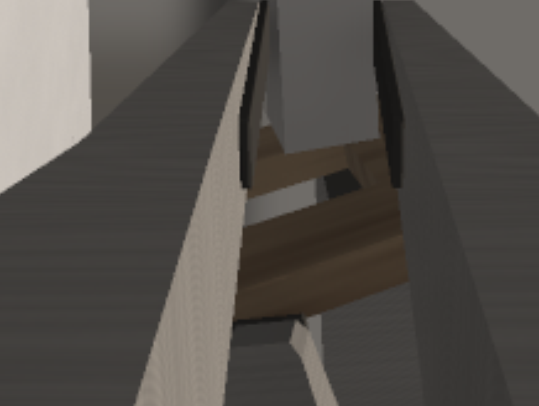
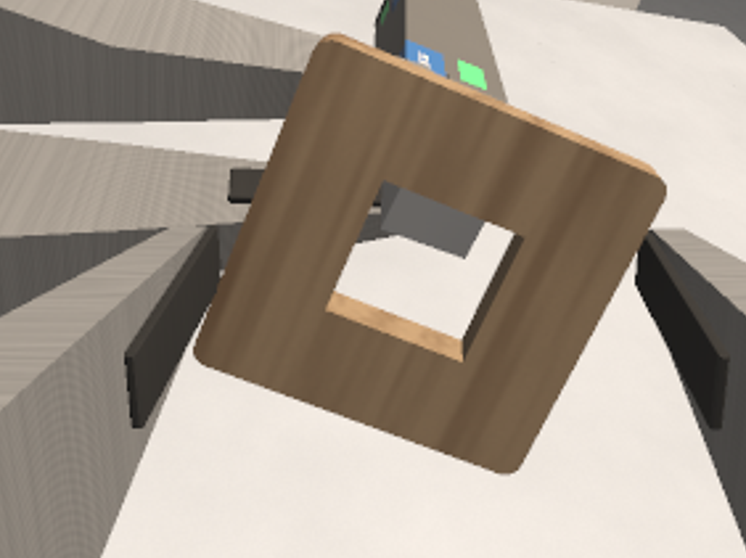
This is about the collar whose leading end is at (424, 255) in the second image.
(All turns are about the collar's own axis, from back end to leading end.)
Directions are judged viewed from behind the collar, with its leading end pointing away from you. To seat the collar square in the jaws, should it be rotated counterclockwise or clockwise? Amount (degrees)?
23 degrees counterclockwise
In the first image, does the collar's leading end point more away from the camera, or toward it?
Toward
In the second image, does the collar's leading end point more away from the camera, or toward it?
Away
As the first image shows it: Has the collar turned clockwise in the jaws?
No
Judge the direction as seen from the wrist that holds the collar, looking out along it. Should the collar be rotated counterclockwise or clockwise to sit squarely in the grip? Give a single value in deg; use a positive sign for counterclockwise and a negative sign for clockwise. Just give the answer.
23
